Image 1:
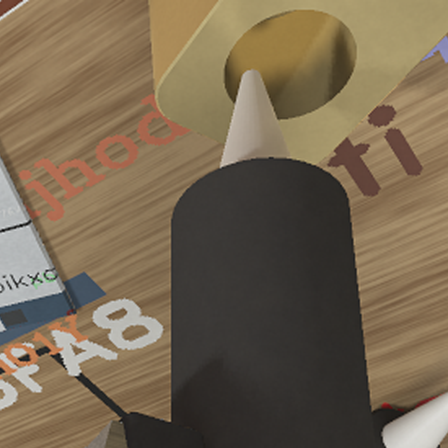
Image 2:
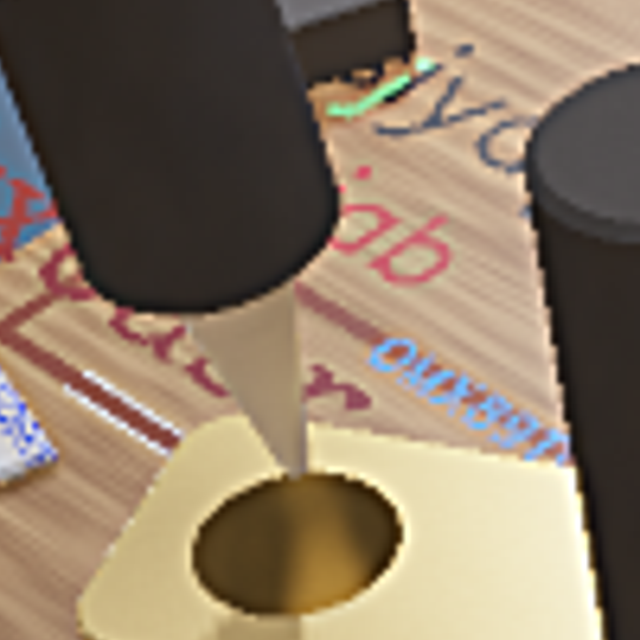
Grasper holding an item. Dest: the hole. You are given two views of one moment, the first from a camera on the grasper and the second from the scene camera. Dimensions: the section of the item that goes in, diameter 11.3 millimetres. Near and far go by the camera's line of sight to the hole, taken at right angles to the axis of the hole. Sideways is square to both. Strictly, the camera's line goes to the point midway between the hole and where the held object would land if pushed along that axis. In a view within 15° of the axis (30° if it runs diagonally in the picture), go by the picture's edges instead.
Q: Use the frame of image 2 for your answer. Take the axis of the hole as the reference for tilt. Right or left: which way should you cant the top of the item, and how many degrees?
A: Right, 5 degrees
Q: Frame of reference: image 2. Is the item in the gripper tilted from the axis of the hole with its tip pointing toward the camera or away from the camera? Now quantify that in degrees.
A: Toward, 3°
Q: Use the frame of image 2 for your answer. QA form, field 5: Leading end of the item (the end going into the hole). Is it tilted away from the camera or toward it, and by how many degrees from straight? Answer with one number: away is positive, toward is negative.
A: -3°
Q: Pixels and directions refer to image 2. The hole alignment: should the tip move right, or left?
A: Left
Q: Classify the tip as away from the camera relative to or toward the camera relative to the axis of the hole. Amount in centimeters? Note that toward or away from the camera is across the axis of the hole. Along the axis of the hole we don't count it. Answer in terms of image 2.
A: Away, 0.5 cm
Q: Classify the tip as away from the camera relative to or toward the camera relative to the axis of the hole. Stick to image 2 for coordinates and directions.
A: Away
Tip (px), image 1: x=251, y=76
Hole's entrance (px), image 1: x=289, y=67
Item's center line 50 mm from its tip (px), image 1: x=268, y=410
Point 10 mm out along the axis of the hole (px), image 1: x=298, y=117
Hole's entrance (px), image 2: x=297, y=543
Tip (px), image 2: x=297, y=467
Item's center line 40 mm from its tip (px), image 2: x=147, y=52
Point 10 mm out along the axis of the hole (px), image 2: x=274, y=449
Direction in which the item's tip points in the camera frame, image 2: [0.12, 0.70, 0.70]
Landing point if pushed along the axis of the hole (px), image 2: x=304, y=496
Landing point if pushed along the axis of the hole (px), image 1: x=248, y=61
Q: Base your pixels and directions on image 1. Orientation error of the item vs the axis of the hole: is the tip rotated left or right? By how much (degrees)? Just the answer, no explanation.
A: Right, 4°
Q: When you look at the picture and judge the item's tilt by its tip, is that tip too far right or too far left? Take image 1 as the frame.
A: The tip is too far right.
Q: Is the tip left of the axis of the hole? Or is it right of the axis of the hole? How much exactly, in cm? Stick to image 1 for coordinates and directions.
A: Left, 0.5 cm
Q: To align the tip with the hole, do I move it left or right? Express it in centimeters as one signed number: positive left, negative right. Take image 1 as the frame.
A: -0.5
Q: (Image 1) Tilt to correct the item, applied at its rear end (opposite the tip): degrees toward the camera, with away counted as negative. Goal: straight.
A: 4°
